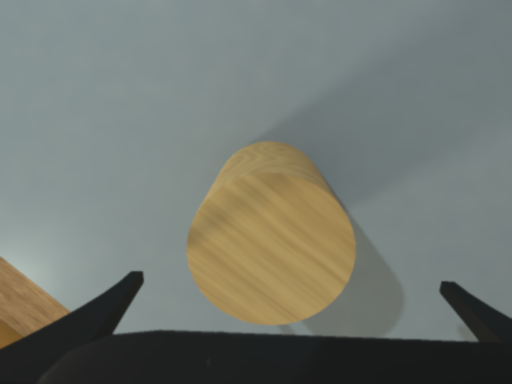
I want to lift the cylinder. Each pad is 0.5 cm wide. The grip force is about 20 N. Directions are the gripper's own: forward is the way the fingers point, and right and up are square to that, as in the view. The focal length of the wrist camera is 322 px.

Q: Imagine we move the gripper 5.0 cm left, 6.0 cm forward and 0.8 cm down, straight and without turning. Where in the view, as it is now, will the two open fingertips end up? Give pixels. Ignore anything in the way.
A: (95, 226) and (287, 231)

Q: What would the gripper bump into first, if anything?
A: The cylinder

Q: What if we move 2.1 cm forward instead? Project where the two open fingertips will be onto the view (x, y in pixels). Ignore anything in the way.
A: (161, 248) and (414, 256)

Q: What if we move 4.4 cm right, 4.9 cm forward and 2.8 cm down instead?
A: (265, 275) and (468, 281)

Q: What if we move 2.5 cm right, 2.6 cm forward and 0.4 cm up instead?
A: (222, 235) and (469, 242)

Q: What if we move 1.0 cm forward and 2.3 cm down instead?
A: (157, 312) and (416, 321)

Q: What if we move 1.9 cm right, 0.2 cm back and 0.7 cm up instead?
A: (193, 263) and (503, 273)

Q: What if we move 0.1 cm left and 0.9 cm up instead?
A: (139, 252) and (443, 262)

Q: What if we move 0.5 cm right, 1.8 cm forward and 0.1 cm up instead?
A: (170, 249) and (429, 257)
